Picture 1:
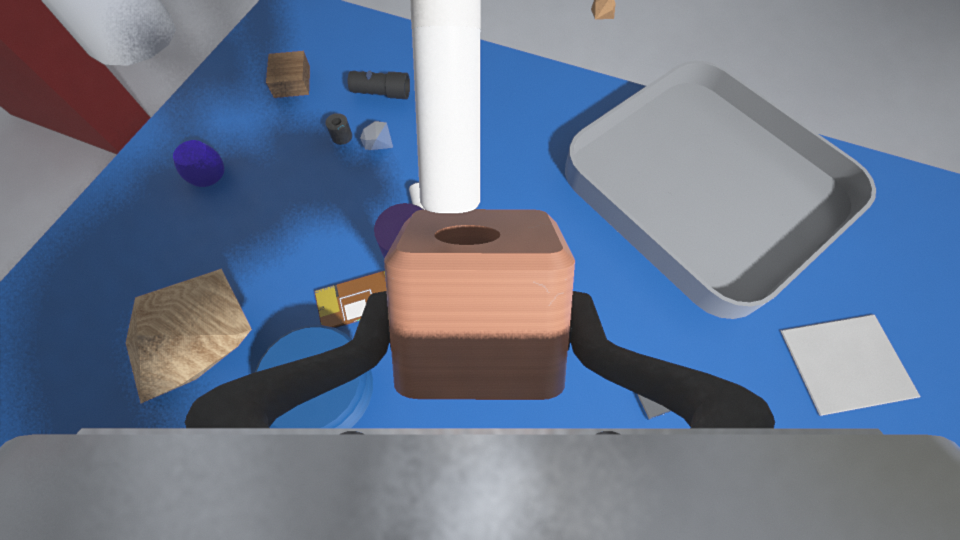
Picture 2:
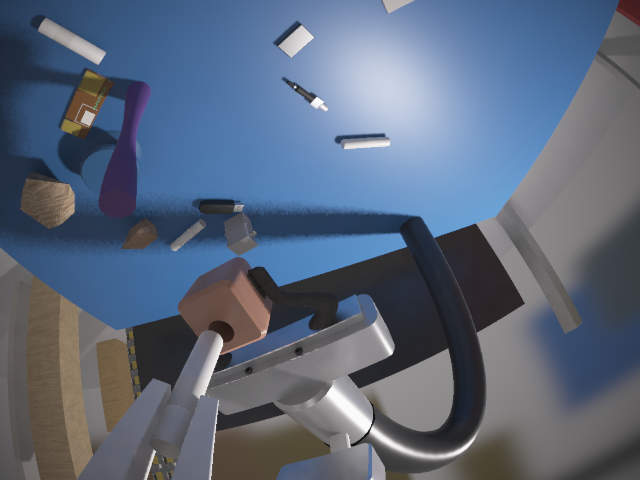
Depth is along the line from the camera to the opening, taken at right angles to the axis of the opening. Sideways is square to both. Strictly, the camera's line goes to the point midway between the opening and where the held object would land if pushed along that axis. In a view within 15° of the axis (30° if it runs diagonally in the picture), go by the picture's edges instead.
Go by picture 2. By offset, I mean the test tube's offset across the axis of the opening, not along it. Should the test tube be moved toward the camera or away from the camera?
toward the camera
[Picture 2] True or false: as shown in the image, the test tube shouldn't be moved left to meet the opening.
True
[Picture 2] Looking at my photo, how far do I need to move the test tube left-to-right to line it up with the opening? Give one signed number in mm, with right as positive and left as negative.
+3 mm
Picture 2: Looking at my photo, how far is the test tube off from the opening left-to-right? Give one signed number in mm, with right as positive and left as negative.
-3 mm
